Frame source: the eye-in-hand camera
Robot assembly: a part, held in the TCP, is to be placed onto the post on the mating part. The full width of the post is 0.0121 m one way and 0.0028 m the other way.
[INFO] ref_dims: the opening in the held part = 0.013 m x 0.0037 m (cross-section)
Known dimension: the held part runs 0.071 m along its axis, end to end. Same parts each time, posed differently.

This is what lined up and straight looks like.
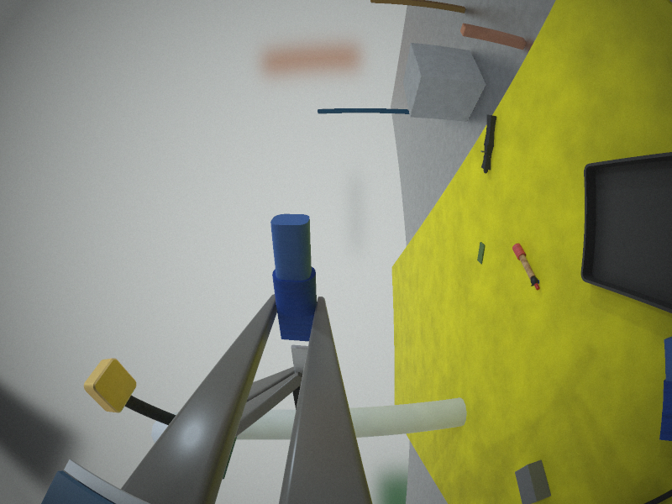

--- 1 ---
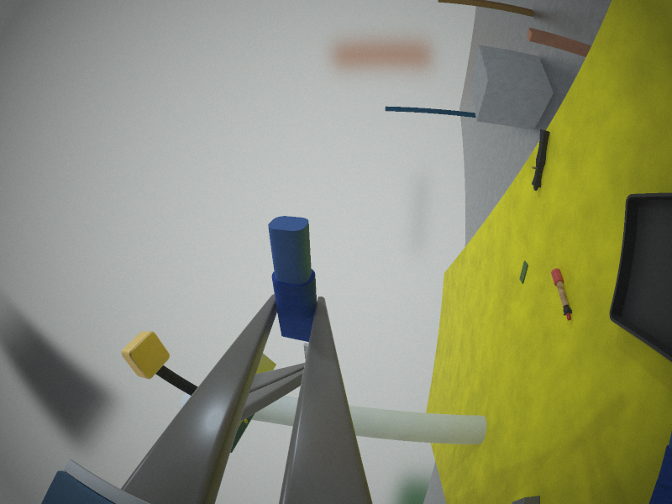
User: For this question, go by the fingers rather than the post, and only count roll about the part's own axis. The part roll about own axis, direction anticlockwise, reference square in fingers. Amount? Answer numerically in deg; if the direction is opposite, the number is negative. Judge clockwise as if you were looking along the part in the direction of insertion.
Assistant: -10

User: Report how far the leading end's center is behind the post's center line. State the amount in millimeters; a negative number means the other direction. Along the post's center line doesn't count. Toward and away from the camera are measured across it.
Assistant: -10.1

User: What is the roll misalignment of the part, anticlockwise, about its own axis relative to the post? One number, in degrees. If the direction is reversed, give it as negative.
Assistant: 3

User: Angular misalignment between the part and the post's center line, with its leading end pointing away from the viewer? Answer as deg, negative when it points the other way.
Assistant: 3

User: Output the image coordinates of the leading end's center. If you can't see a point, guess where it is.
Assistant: (300,333)

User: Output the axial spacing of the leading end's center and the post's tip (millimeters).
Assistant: 22.6 mm

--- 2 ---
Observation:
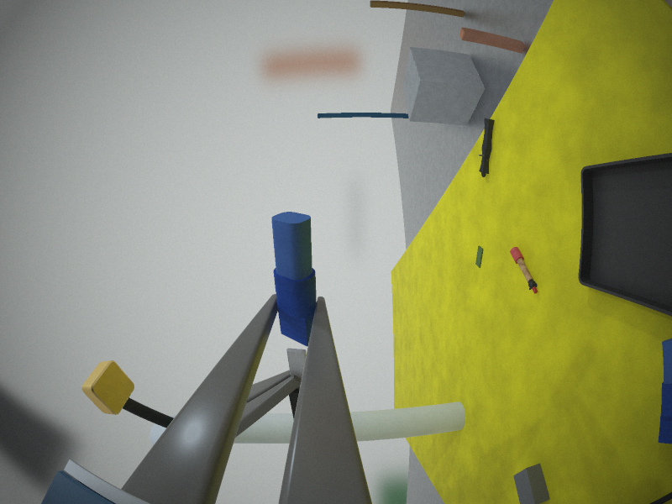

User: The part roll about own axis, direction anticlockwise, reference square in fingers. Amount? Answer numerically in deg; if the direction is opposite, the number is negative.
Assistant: -29

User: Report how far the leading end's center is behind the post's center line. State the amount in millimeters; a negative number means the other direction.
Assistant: -0.6

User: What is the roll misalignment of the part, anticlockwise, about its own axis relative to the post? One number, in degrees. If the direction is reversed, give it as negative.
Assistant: -29

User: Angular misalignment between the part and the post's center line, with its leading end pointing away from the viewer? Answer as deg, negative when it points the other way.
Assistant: -1

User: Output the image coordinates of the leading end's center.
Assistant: (299,335)

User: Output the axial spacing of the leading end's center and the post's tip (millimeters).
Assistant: 13.0 mm

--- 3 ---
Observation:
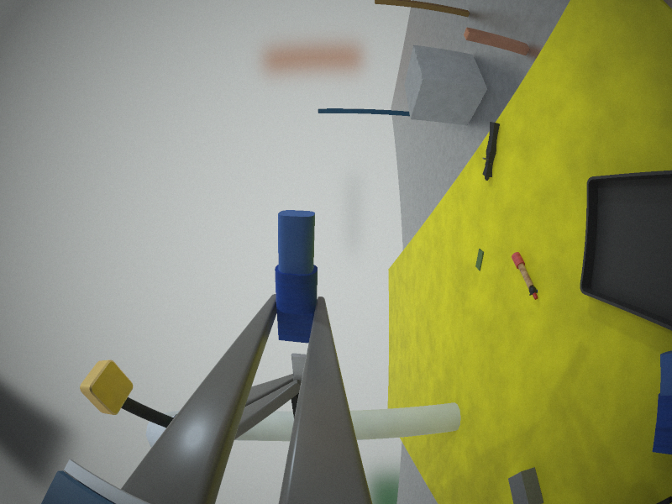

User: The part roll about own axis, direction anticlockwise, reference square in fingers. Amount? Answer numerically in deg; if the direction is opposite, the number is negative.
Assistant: 0

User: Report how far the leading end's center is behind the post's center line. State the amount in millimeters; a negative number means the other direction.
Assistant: 1.2

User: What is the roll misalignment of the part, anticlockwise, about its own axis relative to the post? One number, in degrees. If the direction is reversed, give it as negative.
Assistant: 0

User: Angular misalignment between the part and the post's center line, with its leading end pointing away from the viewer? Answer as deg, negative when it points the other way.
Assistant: -8

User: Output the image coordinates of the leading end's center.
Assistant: (297,336)

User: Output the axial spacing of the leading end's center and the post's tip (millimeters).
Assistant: 15.1 mm

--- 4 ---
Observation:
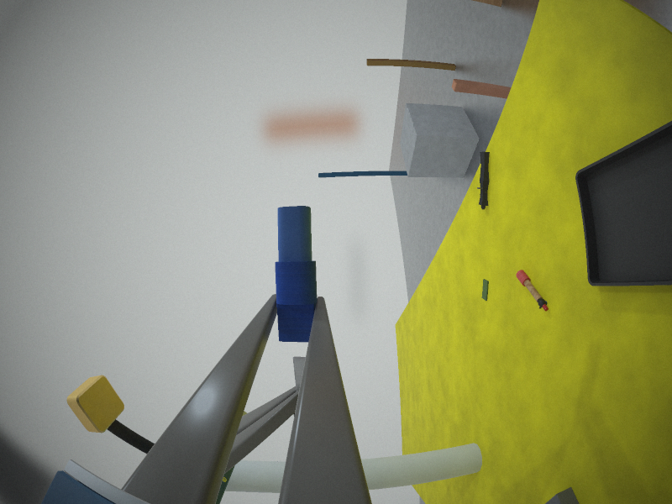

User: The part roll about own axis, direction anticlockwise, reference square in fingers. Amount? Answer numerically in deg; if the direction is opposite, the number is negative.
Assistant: -1

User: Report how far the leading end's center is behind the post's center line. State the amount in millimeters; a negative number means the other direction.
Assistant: 1.8

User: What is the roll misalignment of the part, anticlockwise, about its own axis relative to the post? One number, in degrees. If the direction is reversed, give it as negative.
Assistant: 0

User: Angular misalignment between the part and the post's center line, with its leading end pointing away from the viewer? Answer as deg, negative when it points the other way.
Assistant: -15

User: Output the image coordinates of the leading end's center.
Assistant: (298,339)

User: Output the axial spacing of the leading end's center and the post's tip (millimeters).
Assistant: 11.7 mm

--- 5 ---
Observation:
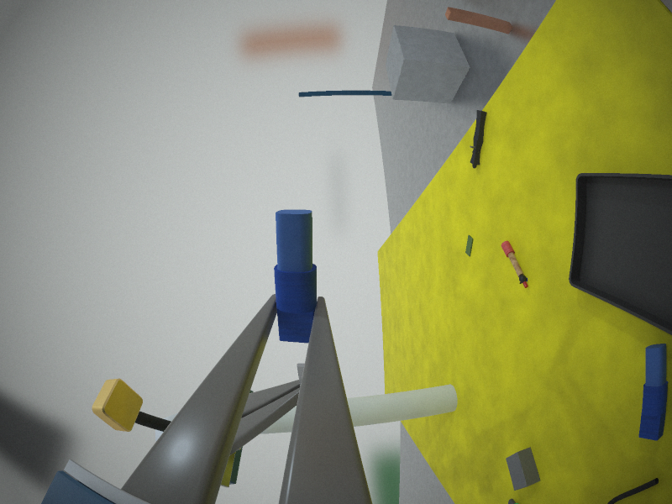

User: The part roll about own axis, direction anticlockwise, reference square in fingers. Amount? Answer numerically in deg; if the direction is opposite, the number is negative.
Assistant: 0

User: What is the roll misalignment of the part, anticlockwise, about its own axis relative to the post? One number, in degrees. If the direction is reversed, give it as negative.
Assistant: -4

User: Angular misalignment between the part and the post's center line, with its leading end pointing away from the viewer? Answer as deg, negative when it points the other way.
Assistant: -14

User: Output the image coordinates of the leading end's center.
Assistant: (298,337)

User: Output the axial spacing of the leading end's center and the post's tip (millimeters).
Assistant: 27.2 mm

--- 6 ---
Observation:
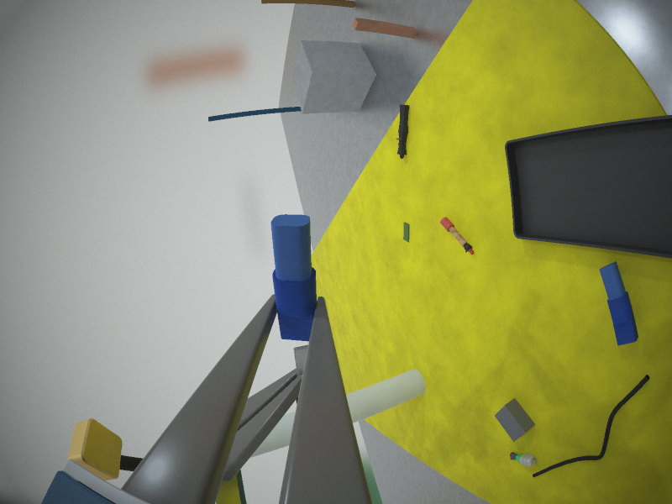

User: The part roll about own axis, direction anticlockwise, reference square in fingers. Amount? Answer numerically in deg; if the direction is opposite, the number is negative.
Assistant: 0

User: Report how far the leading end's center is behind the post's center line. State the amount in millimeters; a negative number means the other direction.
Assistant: 0.9

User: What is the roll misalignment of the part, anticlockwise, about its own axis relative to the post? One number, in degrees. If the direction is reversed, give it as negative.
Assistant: -22

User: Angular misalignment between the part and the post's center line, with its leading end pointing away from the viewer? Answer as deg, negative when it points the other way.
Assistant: 1

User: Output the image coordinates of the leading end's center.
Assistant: (299,334)

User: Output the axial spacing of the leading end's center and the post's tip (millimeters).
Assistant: 10.3 mm

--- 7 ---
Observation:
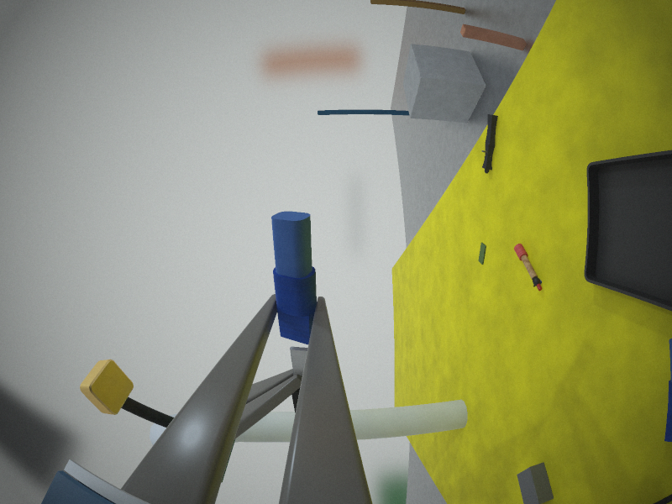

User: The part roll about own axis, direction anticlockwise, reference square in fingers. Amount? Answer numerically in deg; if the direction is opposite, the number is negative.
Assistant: -18

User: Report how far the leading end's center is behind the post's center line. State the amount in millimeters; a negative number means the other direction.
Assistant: 2.1

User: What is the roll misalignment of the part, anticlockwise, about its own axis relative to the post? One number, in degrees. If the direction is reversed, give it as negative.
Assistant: -18

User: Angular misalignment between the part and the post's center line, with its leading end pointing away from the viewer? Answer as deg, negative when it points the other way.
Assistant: -4

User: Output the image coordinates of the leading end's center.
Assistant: (299,335)

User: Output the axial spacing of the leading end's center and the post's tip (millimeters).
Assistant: 8.6 mm
